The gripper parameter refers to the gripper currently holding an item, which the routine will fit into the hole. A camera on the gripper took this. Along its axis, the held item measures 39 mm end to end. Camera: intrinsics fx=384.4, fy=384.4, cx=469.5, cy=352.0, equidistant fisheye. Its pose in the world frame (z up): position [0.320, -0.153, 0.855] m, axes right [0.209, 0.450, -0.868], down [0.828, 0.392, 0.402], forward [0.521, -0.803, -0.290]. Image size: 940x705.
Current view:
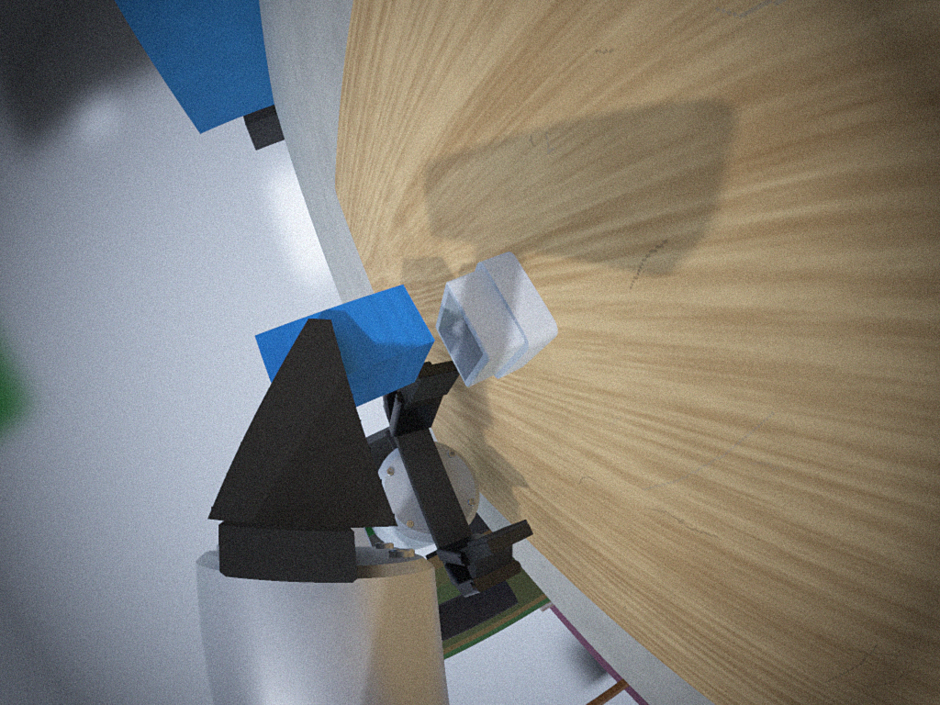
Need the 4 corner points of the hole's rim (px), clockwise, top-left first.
[448, 290], [483, 354], [465, 381], [438, 330]
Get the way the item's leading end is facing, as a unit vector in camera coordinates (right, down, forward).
[0.81, -0.35, 0.47]
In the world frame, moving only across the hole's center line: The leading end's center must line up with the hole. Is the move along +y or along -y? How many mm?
-y, 4.1 mm
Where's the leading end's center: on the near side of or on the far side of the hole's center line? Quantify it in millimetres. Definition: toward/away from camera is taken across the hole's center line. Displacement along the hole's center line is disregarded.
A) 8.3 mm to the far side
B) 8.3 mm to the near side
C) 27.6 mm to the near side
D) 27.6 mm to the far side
B
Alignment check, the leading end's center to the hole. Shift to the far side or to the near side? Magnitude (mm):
far side, 8.3 mm
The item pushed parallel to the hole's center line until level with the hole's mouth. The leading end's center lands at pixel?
[456, 316]
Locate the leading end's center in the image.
[409, 337]
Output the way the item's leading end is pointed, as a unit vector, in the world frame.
[0.13, -0.15, -0.98]
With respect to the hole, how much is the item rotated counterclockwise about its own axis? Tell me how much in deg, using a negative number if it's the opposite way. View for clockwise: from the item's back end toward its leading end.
4
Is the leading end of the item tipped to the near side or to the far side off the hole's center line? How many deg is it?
far side, 11°
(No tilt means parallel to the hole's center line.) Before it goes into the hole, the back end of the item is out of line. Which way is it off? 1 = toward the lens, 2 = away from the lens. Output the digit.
1
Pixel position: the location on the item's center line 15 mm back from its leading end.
[359, 356]
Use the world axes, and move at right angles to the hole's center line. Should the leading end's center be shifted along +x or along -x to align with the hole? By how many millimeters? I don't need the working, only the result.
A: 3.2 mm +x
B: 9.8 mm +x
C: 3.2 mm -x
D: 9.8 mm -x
B
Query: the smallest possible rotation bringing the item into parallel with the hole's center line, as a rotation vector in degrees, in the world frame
[8, 7, 0]
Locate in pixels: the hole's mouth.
[457, 340]
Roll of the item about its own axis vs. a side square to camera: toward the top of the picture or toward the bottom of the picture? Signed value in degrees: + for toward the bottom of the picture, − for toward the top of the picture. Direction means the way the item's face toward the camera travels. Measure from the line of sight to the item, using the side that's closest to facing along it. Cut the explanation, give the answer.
-22
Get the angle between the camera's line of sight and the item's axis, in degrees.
70°
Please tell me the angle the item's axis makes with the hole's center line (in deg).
11°
